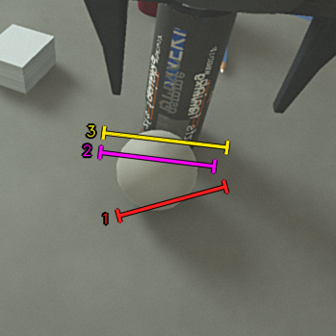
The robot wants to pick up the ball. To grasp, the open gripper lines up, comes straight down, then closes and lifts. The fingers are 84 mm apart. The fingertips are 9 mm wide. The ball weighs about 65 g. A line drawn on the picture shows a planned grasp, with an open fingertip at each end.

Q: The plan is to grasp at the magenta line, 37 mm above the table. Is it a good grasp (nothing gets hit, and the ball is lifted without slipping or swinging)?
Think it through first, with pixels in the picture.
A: Open fingertips: (100, 152) and (214, 166)
Way in: clear.
The fingers overlap it by 23 mm from their tips.
Width at the pads: 56 mm
Once gripped, the pads press on it about 15° from head-on.
Weight: about 65 g
Center of mass: (156, 170), 4 mm horizontally from the middle of where it's gripped
The pads can hold that.
Answer: Yes
